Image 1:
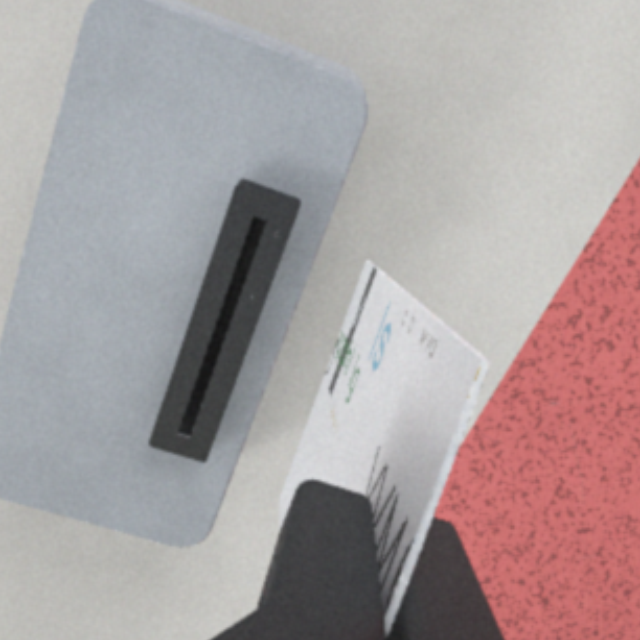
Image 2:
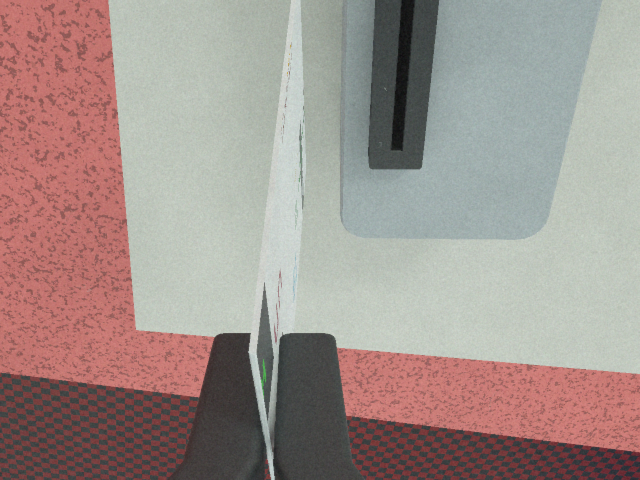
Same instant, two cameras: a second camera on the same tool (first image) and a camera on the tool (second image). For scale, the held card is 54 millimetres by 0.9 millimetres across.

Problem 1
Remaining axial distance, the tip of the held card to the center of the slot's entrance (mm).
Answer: 12.5 mm
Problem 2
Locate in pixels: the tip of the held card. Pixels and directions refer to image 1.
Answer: [324, 380]
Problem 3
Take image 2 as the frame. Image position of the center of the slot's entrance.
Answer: [404, 48]
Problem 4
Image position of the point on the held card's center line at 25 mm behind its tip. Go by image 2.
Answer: [294, 157]
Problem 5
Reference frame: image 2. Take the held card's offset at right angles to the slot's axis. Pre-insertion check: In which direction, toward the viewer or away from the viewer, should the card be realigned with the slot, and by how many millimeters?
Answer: Toward the viewer, 1.0 mm
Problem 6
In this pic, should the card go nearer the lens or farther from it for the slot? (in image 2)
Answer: Nearer
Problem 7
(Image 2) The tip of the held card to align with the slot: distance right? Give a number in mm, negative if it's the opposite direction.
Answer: 24.3
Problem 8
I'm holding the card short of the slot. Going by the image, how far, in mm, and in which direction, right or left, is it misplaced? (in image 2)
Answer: 24.3 mm, left
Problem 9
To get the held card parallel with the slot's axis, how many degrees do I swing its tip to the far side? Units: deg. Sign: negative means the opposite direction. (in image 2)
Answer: 13.2
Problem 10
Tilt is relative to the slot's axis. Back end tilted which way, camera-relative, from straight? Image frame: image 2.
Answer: Away from the camera.
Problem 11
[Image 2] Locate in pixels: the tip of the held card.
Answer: [301, 81]
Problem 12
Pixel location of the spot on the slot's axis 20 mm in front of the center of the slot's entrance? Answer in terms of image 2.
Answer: [411, 84]
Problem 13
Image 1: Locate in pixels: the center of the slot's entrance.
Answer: [220, 332]
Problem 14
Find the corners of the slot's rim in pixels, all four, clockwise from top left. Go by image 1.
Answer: [253, 216], [266, 221], [189, 437], [177, 433]
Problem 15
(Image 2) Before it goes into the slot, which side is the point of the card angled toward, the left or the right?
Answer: It's angled toward the right.
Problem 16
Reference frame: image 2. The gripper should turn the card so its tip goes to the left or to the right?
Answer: So the tip goes to the left.
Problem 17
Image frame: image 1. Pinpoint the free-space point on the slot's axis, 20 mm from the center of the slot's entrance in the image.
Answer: [202, 373]
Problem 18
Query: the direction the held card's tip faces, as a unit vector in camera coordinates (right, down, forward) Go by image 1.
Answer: [-0.15, -0.10, 0.98]
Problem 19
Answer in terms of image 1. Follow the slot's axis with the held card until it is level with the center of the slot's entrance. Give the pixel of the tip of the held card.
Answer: [326, 354]
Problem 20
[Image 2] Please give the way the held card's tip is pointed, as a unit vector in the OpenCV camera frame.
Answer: [0.04, -0.77, 0.63]
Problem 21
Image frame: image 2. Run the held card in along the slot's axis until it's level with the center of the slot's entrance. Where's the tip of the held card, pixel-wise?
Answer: [303, 59]
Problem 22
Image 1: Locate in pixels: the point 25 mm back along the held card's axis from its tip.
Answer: [333, 419]
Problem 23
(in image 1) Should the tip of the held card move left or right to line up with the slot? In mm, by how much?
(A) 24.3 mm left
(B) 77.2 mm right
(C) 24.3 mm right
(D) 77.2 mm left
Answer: A
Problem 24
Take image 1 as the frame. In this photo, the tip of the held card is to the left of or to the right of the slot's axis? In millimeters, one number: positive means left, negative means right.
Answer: -24.3
